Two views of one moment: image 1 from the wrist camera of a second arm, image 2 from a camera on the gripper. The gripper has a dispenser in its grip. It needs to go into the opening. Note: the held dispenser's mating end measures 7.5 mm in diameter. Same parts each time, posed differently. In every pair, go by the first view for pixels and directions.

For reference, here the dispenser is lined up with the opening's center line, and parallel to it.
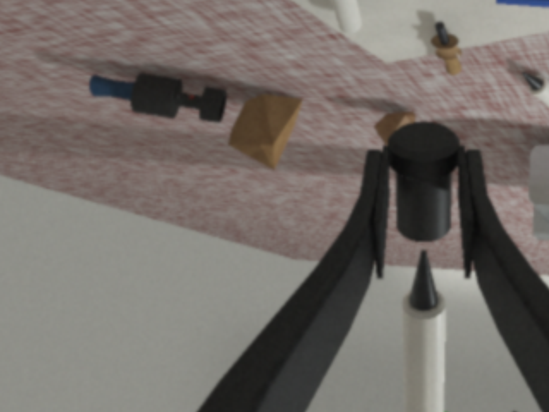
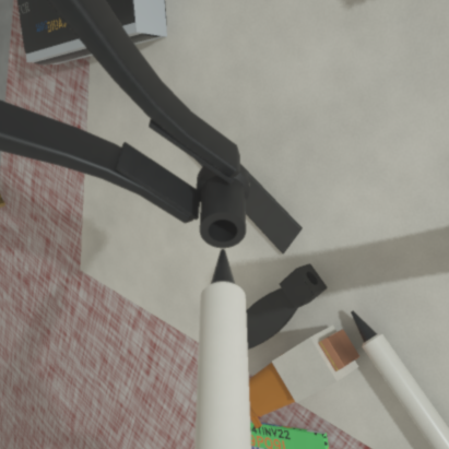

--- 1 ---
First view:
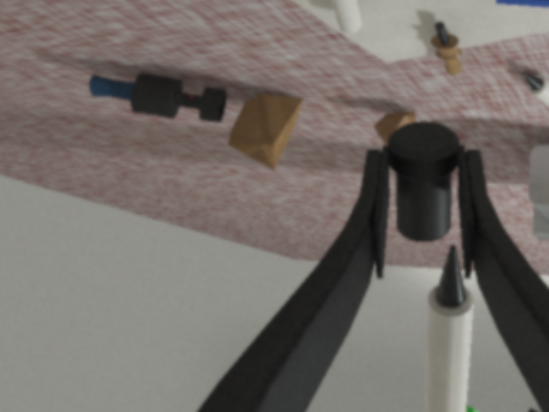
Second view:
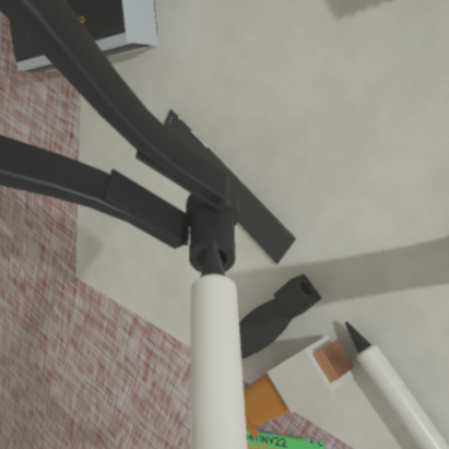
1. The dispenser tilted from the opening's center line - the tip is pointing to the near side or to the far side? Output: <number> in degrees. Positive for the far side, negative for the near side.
-2
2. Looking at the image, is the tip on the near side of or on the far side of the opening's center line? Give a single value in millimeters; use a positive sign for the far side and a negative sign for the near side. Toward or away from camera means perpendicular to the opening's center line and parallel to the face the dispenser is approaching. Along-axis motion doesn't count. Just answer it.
-5.0
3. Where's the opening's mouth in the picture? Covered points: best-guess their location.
(423, 224)
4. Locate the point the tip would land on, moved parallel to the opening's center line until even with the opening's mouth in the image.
(453, 239)
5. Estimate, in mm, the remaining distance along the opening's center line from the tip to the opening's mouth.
2.3 mm

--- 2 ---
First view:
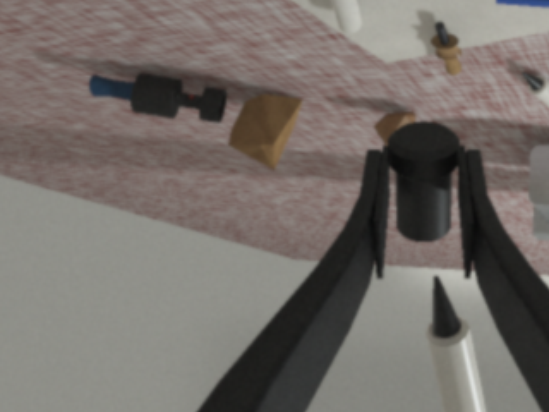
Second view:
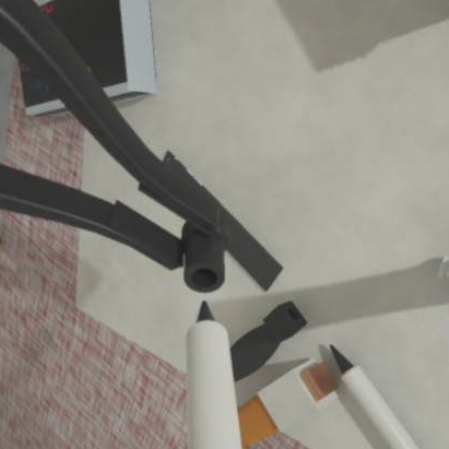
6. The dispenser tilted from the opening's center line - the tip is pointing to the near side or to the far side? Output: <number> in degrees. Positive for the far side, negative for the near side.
4
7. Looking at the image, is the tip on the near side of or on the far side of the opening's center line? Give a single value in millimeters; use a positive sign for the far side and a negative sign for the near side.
-2.1
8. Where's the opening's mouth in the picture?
(423, 224)
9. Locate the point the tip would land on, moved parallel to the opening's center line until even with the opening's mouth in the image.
(436, 230)
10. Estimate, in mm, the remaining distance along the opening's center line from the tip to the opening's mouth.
14.3 mm

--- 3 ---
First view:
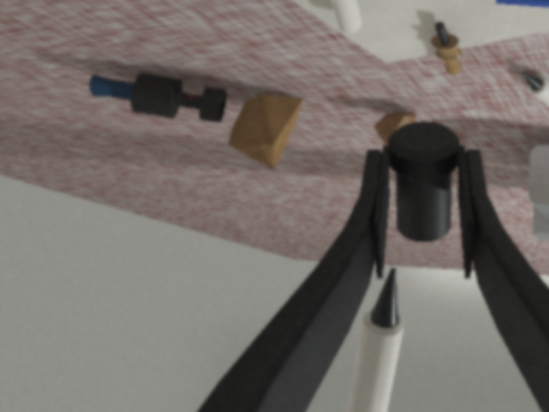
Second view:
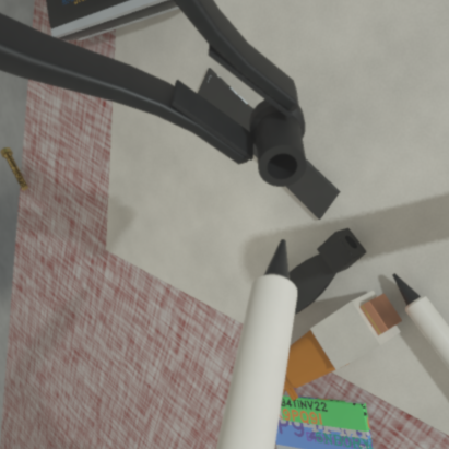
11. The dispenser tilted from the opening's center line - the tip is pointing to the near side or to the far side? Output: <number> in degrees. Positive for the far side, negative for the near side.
6
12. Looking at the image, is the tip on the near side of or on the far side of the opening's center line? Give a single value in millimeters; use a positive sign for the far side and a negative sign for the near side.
5.8
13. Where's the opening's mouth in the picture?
(423, 224)
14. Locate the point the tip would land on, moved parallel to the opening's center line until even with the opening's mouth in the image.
(391, 210)
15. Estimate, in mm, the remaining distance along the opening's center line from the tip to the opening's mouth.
18.7 mm

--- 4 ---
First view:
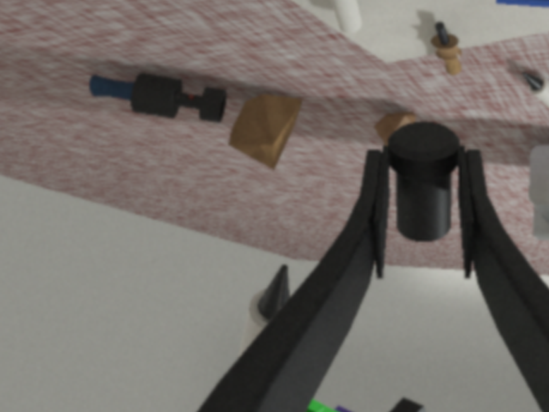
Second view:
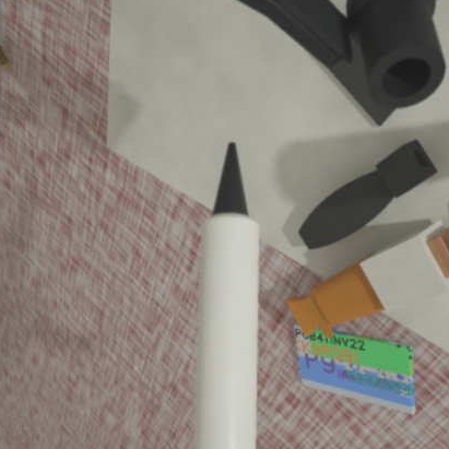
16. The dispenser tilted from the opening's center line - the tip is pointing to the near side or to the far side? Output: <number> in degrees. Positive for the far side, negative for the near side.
-15
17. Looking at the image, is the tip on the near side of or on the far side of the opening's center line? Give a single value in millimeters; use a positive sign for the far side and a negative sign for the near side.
-9.8
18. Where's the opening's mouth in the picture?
(423, 224)
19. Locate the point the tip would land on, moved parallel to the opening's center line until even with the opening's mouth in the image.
(284, 265)
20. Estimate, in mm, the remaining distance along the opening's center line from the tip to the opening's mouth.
0.4 mm

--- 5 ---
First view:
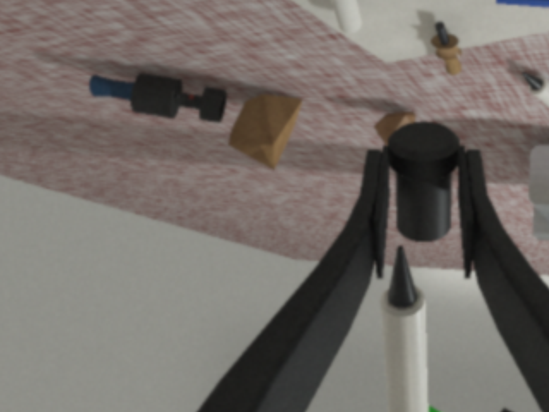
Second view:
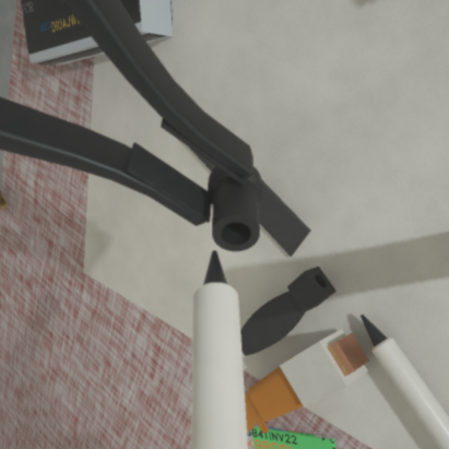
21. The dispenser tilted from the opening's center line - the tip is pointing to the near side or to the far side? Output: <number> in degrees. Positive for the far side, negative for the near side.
-1
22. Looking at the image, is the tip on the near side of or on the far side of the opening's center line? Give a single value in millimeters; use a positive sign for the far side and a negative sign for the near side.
-2.8
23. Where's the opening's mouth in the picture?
(423, 224)
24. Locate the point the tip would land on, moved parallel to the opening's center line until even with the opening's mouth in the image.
(399, 232)
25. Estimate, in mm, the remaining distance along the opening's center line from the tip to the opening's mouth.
4.5 mm
